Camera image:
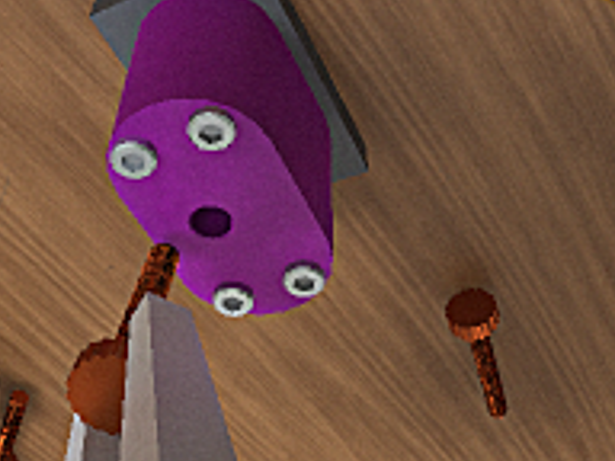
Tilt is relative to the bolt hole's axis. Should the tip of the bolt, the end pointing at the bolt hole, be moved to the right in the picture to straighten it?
No
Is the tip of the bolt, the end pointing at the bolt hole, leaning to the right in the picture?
Yes
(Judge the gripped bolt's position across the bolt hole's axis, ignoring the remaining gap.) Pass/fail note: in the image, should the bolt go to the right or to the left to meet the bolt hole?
To the right
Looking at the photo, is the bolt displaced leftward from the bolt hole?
Yes
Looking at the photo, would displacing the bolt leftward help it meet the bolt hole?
No
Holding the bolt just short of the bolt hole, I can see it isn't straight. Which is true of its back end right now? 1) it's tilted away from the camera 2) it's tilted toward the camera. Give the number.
2
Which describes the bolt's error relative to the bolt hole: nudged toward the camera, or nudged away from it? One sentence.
It's nudged away from the camera.
